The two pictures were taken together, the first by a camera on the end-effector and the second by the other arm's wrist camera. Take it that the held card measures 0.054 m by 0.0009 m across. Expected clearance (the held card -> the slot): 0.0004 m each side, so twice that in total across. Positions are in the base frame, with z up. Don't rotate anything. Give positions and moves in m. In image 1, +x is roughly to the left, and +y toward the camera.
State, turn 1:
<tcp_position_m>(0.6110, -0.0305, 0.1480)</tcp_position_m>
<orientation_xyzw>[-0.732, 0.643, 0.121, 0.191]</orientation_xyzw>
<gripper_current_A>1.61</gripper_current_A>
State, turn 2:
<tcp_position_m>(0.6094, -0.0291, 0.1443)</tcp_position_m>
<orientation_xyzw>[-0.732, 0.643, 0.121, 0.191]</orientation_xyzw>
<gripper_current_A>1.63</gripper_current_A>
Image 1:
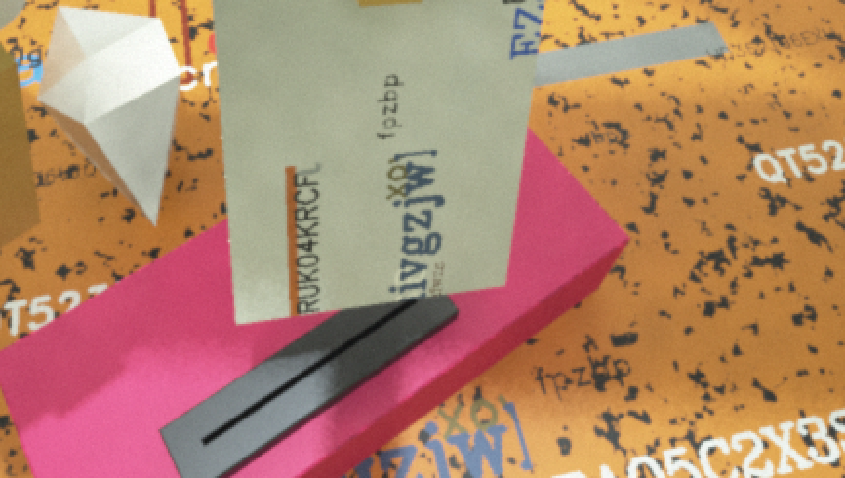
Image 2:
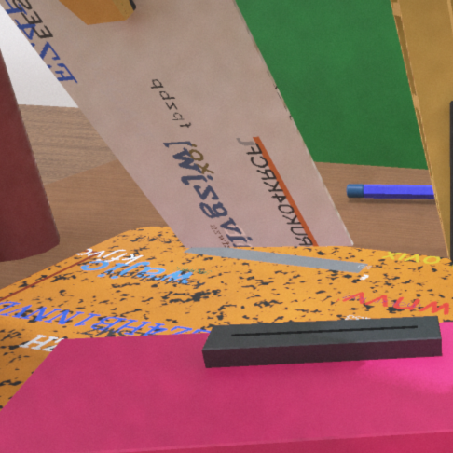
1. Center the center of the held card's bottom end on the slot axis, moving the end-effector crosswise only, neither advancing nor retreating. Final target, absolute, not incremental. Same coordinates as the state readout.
(0.6230, -0.0248, 0.1443)
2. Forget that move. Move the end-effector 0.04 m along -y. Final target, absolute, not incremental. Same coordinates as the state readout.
(0.6094, -0.0691, 0.1443)
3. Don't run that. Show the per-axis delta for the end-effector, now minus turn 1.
(-0.0016, 0.0014, -0.0037)
